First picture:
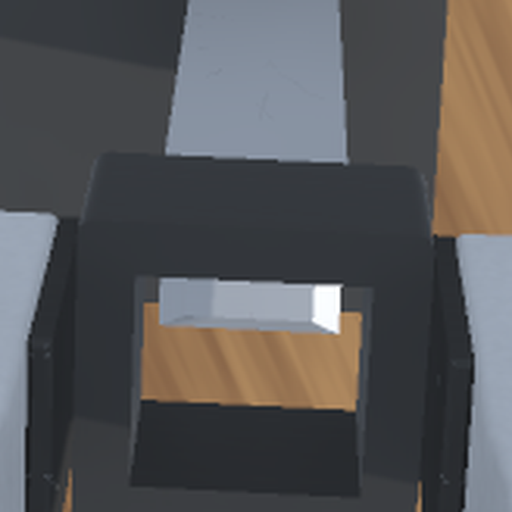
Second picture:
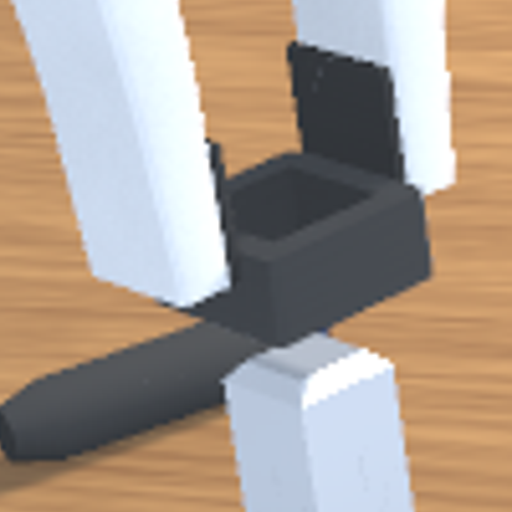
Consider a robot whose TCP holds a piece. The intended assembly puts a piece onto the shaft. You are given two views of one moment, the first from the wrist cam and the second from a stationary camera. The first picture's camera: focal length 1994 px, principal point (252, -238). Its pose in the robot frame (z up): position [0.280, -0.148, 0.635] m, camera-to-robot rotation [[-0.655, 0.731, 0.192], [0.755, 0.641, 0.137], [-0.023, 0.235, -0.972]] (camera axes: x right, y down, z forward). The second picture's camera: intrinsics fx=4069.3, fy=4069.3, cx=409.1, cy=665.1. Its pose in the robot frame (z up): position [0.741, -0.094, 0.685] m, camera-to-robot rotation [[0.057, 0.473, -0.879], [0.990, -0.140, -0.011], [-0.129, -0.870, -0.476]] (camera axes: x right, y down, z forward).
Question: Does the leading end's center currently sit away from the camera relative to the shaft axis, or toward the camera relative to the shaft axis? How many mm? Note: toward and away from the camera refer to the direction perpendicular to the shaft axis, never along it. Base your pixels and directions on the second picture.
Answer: 0.5 mm away
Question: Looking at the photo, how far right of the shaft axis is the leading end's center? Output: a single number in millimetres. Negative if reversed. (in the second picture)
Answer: -0.1
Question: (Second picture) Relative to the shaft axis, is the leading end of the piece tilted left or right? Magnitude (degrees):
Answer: 0°
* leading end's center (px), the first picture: (253, 307)
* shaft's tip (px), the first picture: (251, 260)
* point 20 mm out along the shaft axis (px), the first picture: (243, 413)
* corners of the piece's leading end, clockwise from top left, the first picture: (94, 149), (426, 165), (406, 460), (86, 444)
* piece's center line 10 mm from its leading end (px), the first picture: (249, 386)
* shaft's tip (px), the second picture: (305, 355)
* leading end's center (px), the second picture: (294, 290)
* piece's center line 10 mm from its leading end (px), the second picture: (281, 205)
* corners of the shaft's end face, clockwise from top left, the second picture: (245, 361), (309, 330), (364, 349), (300, 380)
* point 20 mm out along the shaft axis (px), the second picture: (278, 185)
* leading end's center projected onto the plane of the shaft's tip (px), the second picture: (304, 353)
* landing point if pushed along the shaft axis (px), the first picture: (255, 255)
